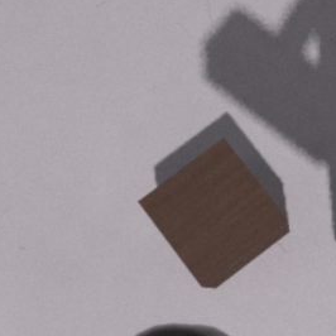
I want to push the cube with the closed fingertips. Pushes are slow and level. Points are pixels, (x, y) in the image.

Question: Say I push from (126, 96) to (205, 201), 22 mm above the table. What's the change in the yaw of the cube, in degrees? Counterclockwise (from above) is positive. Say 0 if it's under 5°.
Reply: 0
